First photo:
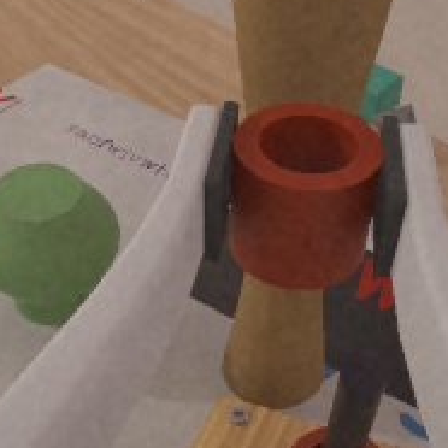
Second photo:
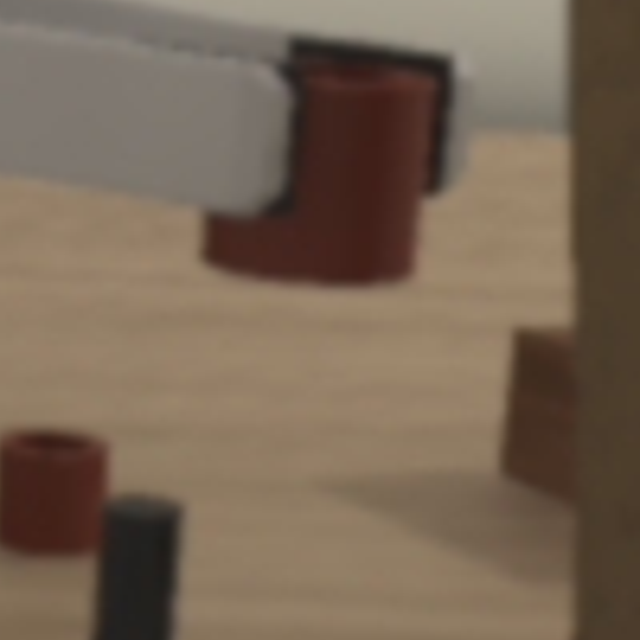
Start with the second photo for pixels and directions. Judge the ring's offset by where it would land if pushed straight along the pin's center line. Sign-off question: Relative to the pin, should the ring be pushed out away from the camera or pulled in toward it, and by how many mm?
In toward the camera, 6.2 mm
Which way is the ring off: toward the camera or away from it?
Away from the camera, 6.2 mm.
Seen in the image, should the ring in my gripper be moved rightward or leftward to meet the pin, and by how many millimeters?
Leftward, 13.1 mm
